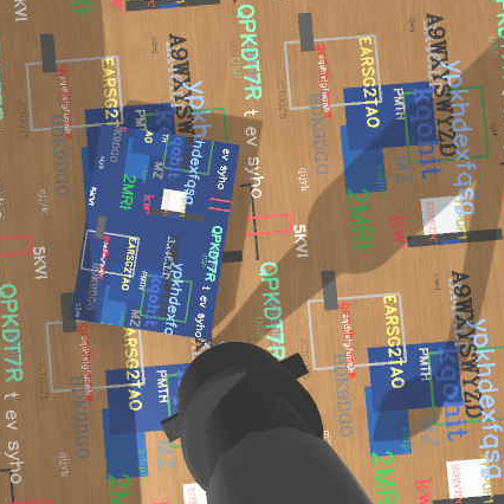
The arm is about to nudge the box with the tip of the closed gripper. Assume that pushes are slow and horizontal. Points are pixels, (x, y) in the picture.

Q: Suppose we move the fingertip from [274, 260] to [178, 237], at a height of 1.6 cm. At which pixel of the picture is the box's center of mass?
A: [155, 231]

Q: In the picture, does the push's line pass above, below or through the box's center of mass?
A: Through it

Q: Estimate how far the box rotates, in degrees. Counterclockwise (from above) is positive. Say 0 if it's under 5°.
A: 0
